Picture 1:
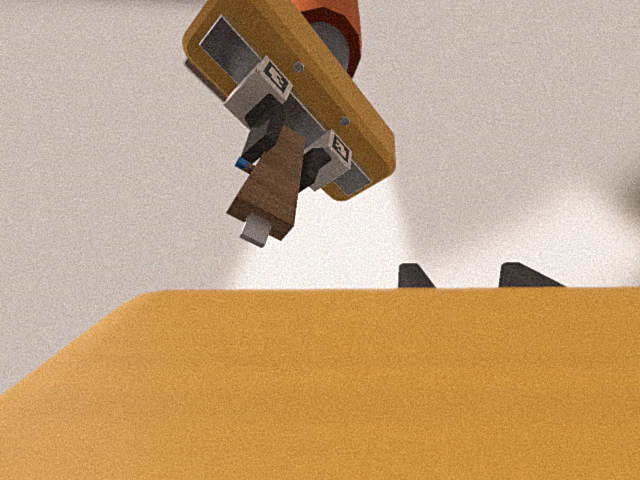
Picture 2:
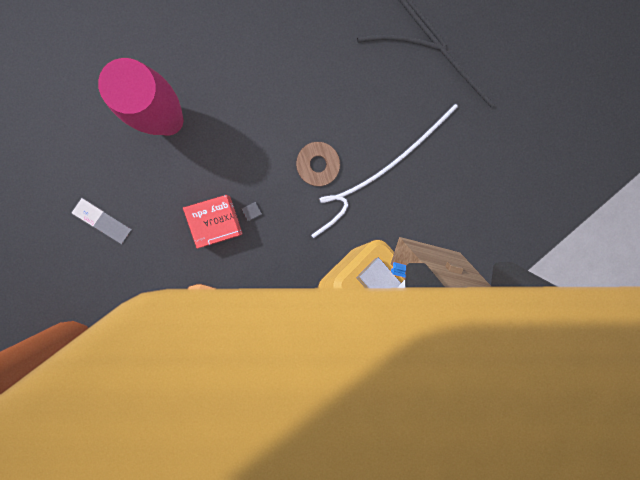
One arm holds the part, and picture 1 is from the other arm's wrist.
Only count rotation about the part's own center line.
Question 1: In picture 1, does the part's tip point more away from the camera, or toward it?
Toward

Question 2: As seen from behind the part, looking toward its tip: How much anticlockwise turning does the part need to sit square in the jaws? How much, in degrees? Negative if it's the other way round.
15

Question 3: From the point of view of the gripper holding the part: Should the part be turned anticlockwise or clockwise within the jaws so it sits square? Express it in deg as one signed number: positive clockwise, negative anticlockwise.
-15

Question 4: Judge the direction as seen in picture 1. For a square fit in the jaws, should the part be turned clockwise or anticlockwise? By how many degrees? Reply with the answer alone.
15° clockwise

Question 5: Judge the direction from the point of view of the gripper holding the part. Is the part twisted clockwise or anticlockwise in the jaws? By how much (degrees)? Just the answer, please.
15° clockwise
